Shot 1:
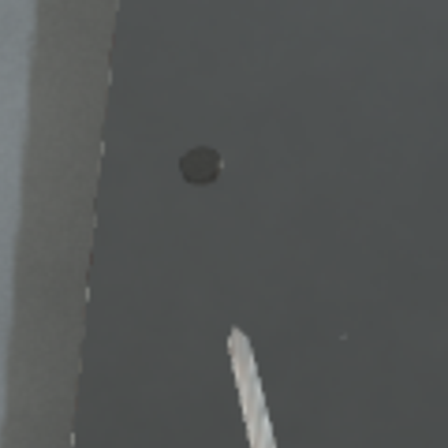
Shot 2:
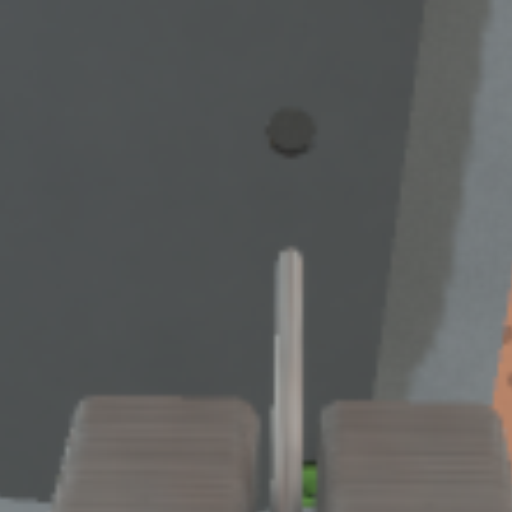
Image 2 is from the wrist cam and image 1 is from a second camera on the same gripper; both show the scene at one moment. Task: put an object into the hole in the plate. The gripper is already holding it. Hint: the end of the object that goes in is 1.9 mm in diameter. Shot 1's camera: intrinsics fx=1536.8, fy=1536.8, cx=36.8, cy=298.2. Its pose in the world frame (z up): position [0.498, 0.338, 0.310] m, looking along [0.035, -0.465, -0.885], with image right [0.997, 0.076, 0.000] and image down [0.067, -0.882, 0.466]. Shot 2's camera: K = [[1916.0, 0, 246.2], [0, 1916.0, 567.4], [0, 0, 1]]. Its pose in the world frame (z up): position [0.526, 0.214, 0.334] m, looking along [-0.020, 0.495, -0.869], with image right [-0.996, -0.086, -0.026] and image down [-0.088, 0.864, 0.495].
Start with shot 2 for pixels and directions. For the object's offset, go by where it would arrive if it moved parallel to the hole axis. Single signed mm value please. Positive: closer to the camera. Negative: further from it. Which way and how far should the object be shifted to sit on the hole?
-1
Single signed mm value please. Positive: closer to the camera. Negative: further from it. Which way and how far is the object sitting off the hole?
1
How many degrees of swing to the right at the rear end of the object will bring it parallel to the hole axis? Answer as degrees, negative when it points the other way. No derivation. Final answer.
0
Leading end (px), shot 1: (235, 327)
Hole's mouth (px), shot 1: (201, 166)
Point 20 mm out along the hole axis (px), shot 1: (219, 242)
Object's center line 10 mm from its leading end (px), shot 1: (248, 381)
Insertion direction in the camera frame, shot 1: [0.00, -0.47, 0.88]
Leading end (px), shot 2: (290, 248)
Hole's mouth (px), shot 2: (291, 132)
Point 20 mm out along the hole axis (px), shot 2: (289, 198)
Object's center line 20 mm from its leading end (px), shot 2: (288, 343)
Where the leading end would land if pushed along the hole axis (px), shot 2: (292, 120)
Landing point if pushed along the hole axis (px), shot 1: (199, 176)
